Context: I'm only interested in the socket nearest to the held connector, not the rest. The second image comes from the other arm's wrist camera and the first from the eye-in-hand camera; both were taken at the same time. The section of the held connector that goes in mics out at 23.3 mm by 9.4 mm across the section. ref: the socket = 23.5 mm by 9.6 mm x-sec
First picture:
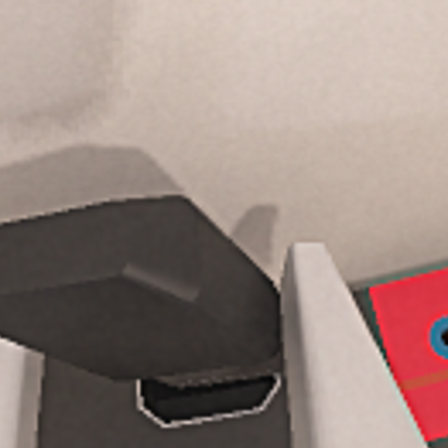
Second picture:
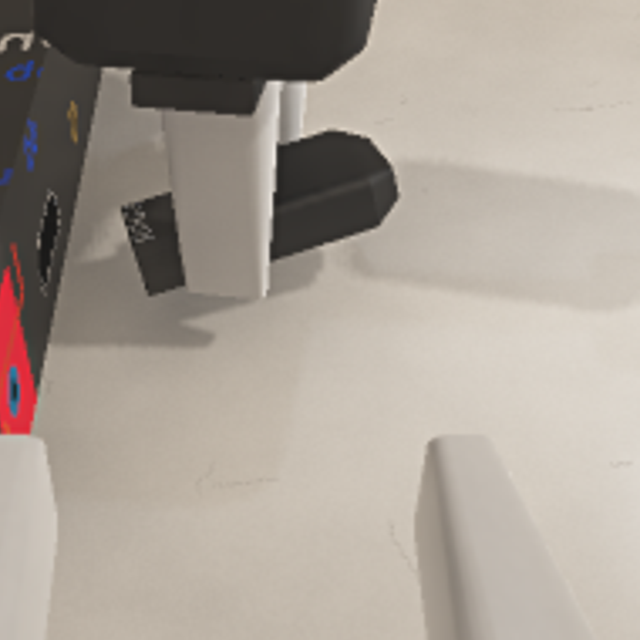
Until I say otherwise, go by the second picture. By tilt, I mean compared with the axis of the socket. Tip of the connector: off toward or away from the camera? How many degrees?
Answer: Toward, 8°
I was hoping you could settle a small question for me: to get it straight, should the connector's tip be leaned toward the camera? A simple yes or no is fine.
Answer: No
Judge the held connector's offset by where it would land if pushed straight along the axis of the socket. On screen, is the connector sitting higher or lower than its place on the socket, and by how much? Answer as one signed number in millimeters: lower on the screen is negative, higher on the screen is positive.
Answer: -3.1 mm
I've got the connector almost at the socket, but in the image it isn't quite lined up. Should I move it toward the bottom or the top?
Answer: top
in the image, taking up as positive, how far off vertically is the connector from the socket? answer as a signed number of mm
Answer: -3.1 mm
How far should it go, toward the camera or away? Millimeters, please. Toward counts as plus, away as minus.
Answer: -3.9 mm
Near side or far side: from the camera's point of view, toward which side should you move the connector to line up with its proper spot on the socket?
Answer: Far side
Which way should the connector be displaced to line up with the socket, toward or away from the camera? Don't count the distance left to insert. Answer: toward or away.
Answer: away
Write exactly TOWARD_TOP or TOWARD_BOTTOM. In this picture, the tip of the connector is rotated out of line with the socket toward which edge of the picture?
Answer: TOWARD_BOTTOM
